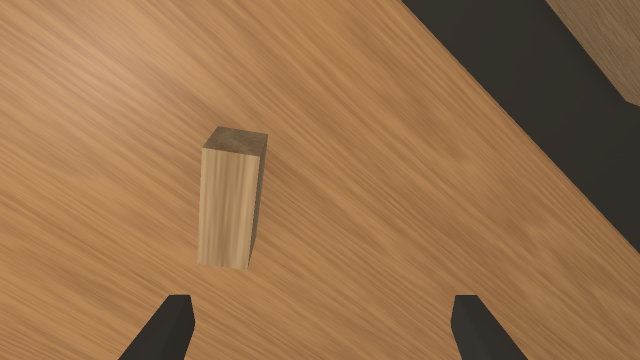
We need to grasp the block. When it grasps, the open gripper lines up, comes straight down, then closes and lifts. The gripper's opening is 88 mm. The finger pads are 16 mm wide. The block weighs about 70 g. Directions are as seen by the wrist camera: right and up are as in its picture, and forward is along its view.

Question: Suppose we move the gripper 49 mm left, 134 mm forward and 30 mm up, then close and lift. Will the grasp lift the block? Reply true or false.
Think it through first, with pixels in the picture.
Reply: Open fingertips: [182, 200] and [313, 200]
Their height above the table: 24 mm
Way in: clear.
The fingers overlap it by 16 mm from their tips.
Width at the pads: 35 mm
Once gripped, the pads press on it about 5° from head-on.
Weight: about 70 g
Center of mass: [232, 198], 1 mm horizontally from the middle of where it's gripped
The pads can hold that.
Answer: true
